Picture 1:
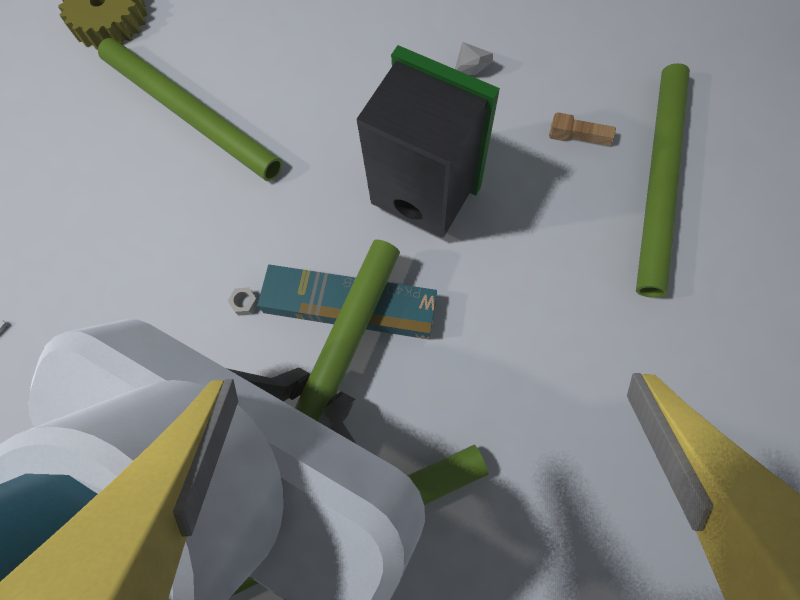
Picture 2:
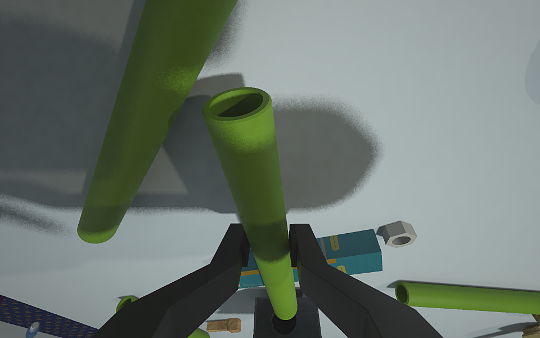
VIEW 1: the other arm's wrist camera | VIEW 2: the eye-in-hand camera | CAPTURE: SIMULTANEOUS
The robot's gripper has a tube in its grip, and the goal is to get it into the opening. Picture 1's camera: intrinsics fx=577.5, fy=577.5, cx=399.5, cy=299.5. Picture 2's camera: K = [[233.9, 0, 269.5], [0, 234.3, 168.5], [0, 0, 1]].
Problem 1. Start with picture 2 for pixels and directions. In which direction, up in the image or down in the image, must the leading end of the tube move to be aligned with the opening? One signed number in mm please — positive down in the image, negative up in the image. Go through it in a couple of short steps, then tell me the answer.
Tip at [285, 306], opening at [284, 319]
Gap along the axis ≈ 22.5 mm
Pushed straight in, it lands at [284, 316]
Its miss has a component of 3.6 px up in the image
Scale that way ≈ 1.69 px/mm
Offset = 3.6 / 1.69 = 2.1 mm
Answer: 2.1

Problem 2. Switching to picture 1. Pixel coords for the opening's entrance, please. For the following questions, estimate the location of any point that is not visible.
[407, 210]

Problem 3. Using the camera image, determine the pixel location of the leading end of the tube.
[386, 247]

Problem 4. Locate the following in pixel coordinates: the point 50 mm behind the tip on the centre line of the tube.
[345, 336]

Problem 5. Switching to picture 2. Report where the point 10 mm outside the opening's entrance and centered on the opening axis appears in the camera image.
[284, 315]

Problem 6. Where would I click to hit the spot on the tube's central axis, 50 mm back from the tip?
[277, 273]

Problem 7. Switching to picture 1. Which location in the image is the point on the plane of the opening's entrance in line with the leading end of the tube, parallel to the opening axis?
[408, 212]

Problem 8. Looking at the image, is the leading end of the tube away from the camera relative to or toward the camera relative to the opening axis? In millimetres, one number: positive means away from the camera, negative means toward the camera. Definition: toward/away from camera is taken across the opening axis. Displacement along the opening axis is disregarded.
2.0

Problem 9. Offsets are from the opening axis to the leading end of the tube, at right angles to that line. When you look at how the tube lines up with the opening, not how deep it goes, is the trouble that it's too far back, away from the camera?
Yes
